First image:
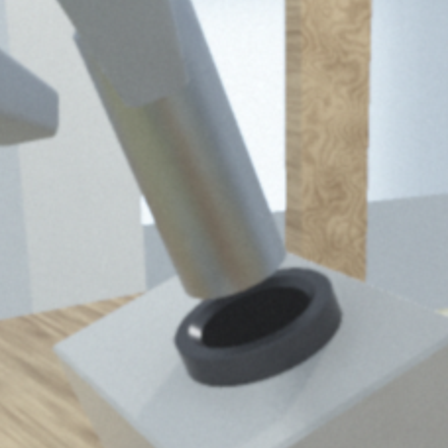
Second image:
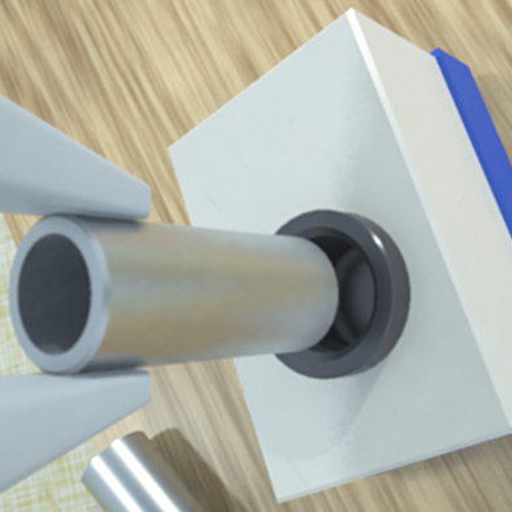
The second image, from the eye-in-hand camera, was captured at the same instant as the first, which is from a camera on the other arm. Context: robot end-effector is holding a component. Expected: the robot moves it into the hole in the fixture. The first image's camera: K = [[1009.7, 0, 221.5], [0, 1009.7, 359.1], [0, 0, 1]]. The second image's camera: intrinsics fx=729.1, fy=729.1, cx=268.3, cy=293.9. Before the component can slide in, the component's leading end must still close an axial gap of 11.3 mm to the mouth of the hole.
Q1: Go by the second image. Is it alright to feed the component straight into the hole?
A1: Yes. It's lined up and straight, so slide it straight in.
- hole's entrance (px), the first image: (251, 310)
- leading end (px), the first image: (234, 269)
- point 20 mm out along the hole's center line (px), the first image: (221, 237)
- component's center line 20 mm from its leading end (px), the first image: (203, 192)
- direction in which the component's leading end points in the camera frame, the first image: [0.36, 0.82, 0.45]
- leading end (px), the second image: (289, 294)
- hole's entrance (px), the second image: (317, 294)
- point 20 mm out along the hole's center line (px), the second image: (265, 294)
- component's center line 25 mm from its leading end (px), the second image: (213, 294)
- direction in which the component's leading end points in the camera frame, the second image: [0.61, 0.00, 0.79]
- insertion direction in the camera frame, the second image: [0.61, 0.00, 0.79]
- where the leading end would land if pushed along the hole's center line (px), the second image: (317, 294)
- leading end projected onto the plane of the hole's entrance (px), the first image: (251, 310)
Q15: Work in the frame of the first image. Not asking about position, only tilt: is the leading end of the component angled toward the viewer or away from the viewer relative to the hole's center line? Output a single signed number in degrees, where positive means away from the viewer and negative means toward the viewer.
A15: 0
